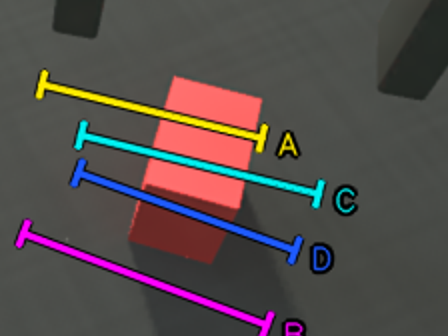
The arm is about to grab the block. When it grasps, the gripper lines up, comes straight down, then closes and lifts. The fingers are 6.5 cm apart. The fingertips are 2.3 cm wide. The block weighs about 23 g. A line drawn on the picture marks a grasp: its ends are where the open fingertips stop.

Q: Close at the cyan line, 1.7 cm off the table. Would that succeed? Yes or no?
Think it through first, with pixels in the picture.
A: Open fingertips: (81, 135) and (318, 194)
Way in: clear.
The fingers overlap it by 1.5 cm from their tips.
Width at the pads: 2.3 cm
Once gripped, the pads press on it head-on.
Weight: about 23 g
Center of mass: (192, 171), 0.2 cm horizontally from the middle of where it's gripped
The pads can hold that.
Answer: Yes
